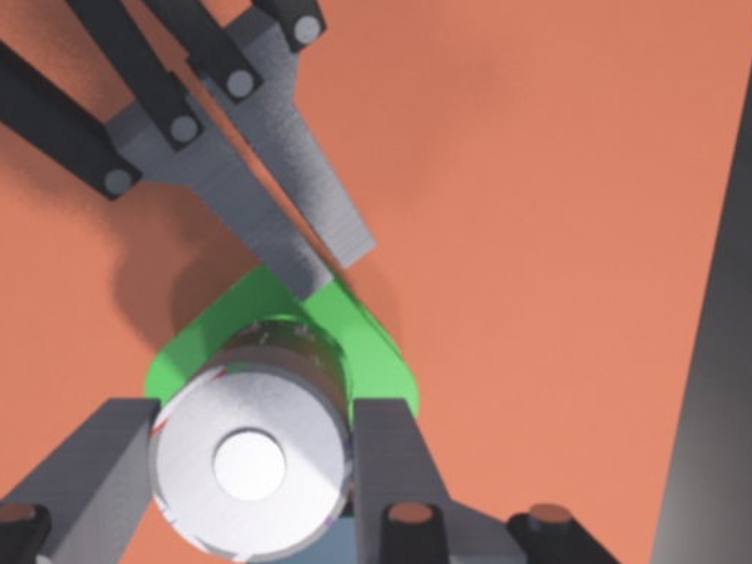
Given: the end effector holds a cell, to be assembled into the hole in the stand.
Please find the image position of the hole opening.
(283, 384)

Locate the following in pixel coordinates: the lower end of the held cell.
(277, 387)

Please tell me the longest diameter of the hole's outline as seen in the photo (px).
139 px

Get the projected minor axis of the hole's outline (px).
136 px

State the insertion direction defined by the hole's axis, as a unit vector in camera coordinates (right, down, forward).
[0.00, -0.13, 0.99]

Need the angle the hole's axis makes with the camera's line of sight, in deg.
11.9°

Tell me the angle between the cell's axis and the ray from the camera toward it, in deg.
12.3°

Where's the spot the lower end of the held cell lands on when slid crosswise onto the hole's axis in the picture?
(282, 388)

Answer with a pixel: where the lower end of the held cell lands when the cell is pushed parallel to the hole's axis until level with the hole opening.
(278, 383)

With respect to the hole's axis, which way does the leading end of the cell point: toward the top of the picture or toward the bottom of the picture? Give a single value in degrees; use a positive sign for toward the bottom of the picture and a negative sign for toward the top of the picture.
0.0

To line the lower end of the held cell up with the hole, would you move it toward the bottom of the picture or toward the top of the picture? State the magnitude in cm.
0.0 cm
